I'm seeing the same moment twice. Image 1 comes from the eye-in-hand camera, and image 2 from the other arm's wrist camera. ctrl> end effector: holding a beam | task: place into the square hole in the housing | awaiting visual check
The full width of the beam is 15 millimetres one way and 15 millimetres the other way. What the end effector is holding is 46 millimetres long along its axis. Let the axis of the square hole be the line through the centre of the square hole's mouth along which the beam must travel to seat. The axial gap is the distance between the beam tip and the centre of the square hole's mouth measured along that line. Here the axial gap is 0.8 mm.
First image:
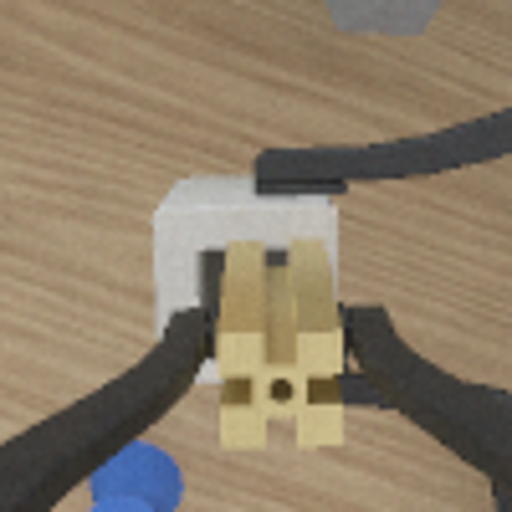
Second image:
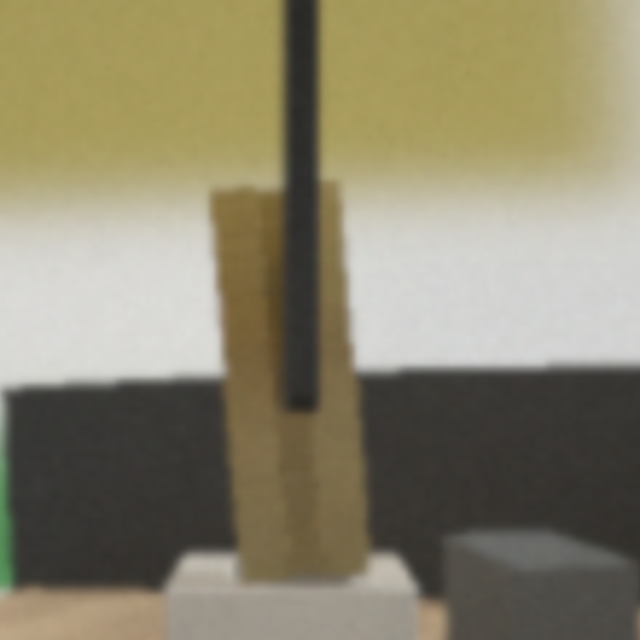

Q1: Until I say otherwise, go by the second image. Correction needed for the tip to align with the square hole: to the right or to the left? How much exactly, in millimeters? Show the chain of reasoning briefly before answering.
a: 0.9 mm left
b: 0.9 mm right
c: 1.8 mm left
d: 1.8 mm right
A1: Tip at [305, 569], square hole at [290, 570]
Gap along the axis ≈ 0.8 mm
Pushed straight in, it lands at [305, 575]
Its miss has a component of 14.6 px to the right
Scale that way ≈ 8.12 px/mm
Offset = 14.6 / 8.12 = 1.8 mm
So: c

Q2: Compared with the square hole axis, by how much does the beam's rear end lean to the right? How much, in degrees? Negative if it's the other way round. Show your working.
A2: Tip at [305, 569]
30 mm back along its center line: [285, 321]
If it were straight, that would be at [305, 321]
The difference has a component of 20.4 px to the left
At about 8.4 px/mm, that's 20.4 / 8.4 = 2.4 mm
Its rear end leans asin(2.4 / 30) = 5° that way, so its tip points to the right
So: -5

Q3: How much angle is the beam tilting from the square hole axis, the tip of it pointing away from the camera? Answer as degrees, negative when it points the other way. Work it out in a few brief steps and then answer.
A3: If it were straight, the beam would be seen about 82° from end-on
It's seen about 82° from end-on
Its rear end leans 82 - 82 = 0°
So: 0

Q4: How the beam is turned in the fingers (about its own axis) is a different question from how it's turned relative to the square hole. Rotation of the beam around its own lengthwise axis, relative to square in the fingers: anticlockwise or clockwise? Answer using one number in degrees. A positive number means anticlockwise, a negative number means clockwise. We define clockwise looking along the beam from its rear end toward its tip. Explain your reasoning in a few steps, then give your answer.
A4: Across its tip, its midline runs from [243, 574] to [367, 564]
Square in the fingers, that would run from [243, 574] to [367, 564]
So it's rolled about 0°
So: 0

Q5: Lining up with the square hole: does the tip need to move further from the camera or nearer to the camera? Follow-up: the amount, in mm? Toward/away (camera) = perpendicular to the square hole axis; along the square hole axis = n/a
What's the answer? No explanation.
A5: 4.9 mm further
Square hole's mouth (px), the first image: [246, 296]
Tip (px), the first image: [276, 285]
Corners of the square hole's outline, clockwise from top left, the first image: [196, 249], [293, 247], [295, 341], [200, 343]
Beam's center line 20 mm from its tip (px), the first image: [278, 325]
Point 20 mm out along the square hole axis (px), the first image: [243, 325]
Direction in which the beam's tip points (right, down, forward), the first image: [0.01, -0.30, 0.95]
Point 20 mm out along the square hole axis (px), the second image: [290, 409]
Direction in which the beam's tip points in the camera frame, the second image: [0.08, 0.98, 0.19]
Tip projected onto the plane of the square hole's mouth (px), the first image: [276, 284]

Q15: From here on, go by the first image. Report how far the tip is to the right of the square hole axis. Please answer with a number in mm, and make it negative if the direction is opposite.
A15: 4.8

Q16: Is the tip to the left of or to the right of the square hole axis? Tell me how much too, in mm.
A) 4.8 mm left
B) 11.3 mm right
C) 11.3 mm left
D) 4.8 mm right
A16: D
